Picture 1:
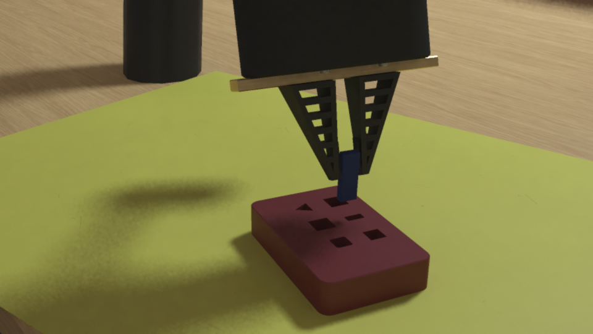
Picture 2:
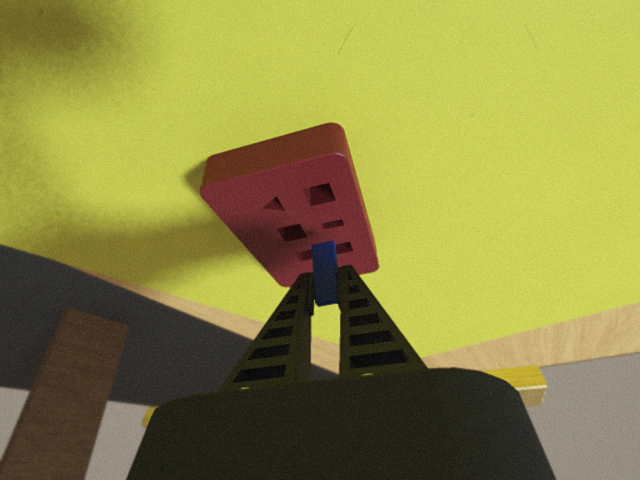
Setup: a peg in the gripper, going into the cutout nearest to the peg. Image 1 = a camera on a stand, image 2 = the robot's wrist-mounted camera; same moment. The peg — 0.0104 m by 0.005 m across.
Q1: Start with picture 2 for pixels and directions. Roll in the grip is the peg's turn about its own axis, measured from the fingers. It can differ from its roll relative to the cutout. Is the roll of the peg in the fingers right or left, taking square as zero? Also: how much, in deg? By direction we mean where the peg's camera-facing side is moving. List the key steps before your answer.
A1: Across its tip, its midline runs from [312, 247] to [334, 242]
Square in the fingers, that would run from [312, 247] to [334, 242]
So it's rolled about 0°
=> 0°
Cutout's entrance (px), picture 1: [354, 217]
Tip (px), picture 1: [346, 198]
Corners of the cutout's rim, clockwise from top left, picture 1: [343, 217], [360, 213], [364, 217], [348, 221]
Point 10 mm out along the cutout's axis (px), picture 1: [355, 201]
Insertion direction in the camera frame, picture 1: [-0.01, 0.92, 0.40]
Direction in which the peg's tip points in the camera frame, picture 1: [-0.04, 0.91, 0.40]
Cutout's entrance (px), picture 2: [332, 224]
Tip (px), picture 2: [323, 245]
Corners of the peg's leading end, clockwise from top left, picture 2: [310, 244], [333, 240], [335, 245], [314, 250]
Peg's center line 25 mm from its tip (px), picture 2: [327, 296]
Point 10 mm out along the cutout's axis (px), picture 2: [333, 241]
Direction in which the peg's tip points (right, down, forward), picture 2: [-0.07, -0.83, 0.56]
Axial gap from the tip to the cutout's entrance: 11.7 mm
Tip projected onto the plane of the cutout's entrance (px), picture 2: [322, 224]
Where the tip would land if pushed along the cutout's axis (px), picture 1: [345, 217]
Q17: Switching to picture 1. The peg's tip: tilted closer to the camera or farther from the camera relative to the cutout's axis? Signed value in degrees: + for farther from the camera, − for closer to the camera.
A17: 0
